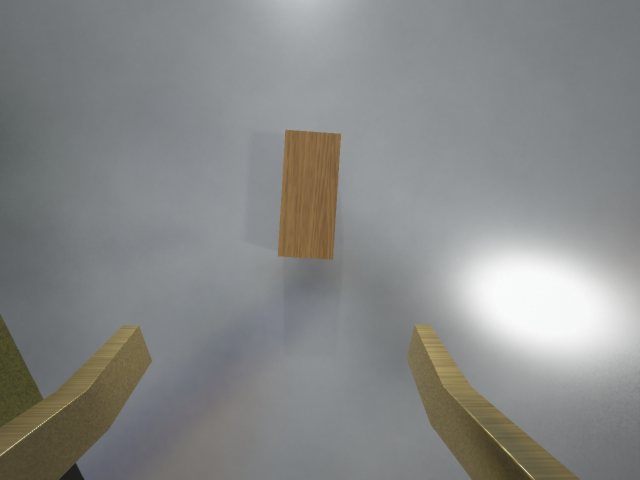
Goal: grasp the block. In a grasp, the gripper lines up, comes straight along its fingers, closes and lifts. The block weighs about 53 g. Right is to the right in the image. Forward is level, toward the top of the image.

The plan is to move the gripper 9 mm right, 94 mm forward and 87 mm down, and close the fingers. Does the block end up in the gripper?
No.

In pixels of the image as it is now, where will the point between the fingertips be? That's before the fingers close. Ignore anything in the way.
[311, 136]

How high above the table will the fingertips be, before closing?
37 mm

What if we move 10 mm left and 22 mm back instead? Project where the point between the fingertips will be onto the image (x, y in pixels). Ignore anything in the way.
[246, 415]

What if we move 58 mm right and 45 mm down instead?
[412, 304]
